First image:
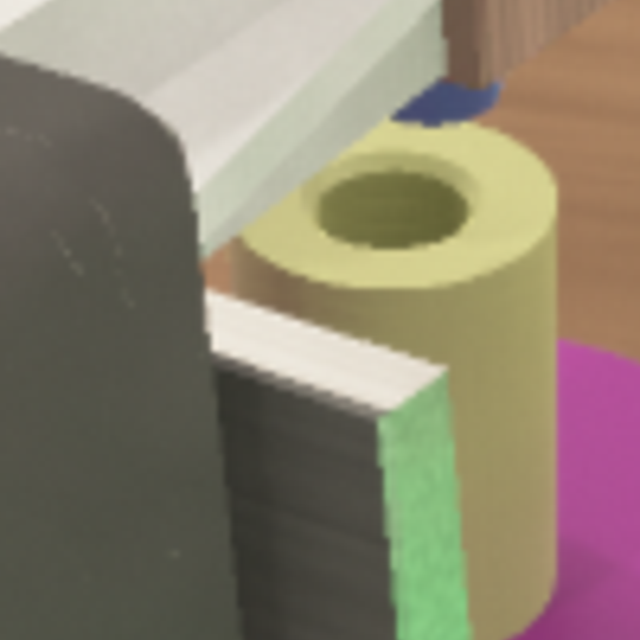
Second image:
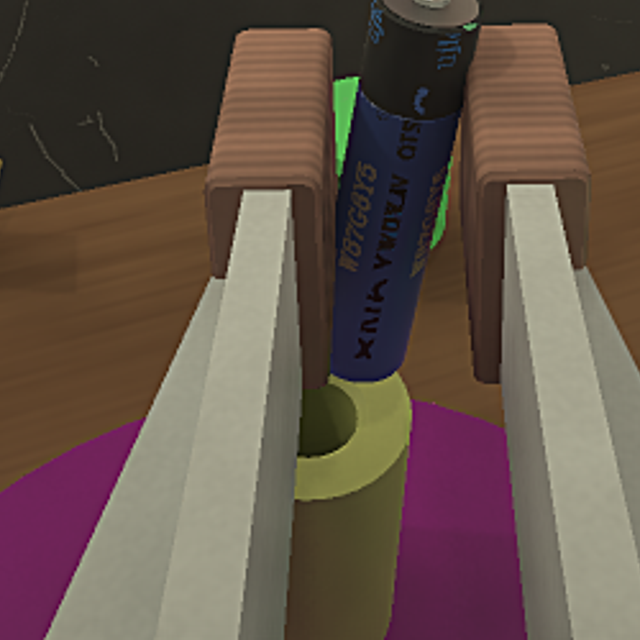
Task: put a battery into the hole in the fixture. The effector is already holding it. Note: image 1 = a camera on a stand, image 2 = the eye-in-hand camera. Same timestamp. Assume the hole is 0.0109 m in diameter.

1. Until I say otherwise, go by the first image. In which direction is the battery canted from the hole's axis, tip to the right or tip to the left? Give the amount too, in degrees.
5 degrees left
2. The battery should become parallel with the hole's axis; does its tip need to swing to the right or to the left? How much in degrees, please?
5 degrees right
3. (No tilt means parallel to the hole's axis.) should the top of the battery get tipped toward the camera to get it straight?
no
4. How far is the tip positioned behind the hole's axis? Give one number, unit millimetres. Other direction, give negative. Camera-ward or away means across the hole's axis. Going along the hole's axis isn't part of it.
-4.7
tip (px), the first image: (424, 87)
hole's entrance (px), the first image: (392, 199)
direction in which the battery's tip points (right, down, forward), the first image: [0.00, 0.80, 0.59]
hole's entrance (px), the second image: (310, 410)
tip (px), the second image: (357, 347)
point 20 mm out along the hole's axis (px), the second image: (318, 274)
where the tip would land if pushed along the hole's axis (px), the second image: (351, 428)
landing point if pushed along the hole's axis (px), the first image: (425, 235)
